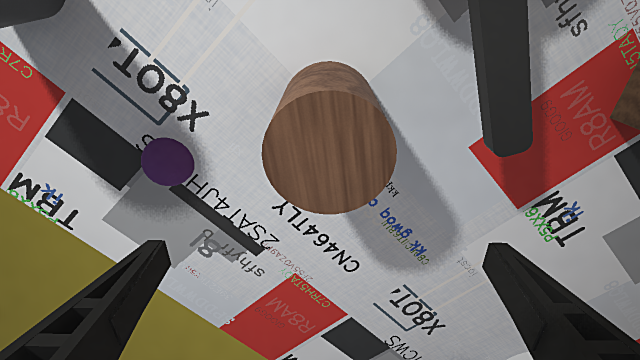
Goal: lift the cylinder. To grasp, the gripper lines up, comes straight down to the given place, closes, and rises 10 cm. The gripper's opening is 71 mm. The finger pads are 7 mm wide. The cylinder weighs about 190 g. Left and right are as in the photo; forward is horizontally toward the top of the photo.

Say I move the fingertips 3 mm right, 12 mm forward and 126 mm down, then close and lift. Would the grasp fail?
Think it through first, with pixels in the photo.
Open fingertips: (265, 82) and (397, 82)
Their height above the table: 60 mm
Way in: clear.
The fingers overlap it by 27 mm from their tips.
They meet a corner or a slope.
That's too steep for friction to hold.
Answer: Yes
